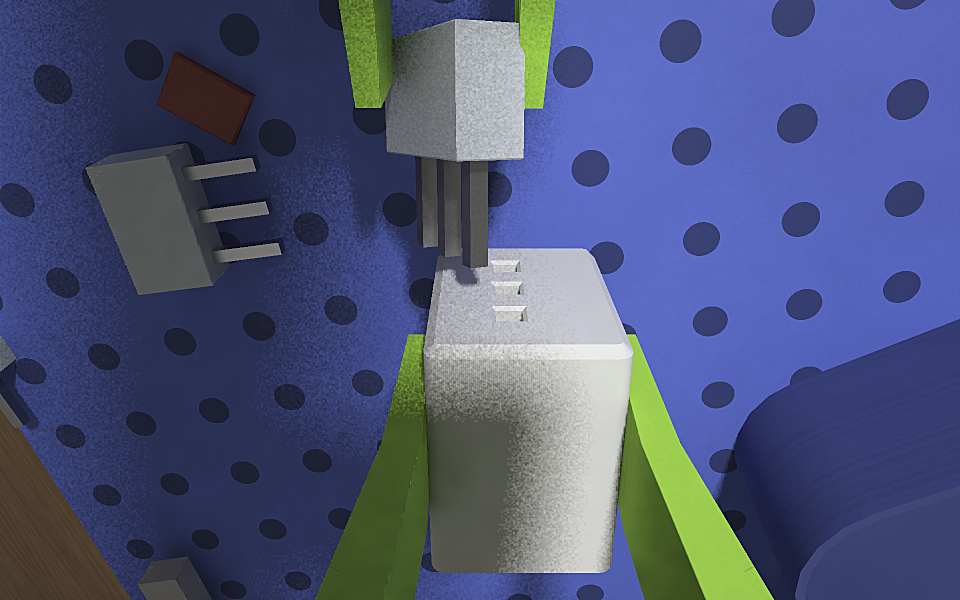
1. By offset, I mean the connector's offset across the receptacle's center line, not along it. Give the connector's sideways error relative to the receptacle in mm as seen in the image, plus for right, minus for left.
-11.7 mm
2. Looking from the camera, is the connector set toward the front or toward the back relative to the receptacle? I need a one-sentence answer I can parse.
It is set toward the back.
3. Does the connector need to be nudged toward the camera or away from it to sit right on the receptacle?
Toward it
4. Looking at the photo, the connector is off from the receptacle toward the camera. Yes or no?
No
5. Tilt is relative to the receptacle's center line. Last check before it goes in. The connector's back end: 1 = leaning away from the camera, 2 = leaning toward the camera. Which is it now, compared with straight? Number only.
1
